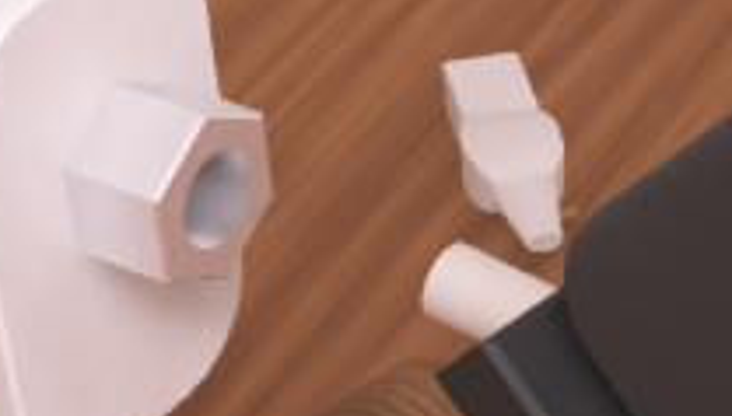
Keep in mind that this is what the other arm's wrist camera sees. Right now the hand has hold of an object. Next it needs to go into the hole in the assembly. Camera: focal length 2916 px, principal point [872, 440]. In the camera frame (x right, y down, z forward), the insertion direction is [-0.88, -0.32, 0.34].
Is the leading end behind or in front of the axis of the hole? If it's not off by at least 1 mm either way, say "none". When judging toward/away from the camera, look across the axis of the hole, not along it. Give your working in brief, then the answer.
Leading end at [447, 280], hole at [217, 198]
Gap along the axis ≈ 24.9 mm
Pushed straight in, it lands at [217, 196]
Its miss has a component of 0.9 px toward the viewer
Scale that way ≈ 6.29 px/mm
Offset = 0.9 / 6.29 = 0.1 mm
Final answer: none
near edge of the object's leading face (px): [429, 273]
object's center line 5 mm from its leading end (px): [493, 302]
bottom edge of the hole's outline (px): [199, 247]
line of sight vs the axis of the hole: 56°
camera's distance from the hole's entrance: 27.1 cm
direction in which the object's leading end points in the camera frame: [-0.85, -0.41, 0.31]
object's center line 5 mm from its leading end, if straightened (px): [495, 297]
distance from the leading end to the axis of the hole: 0.2 mm
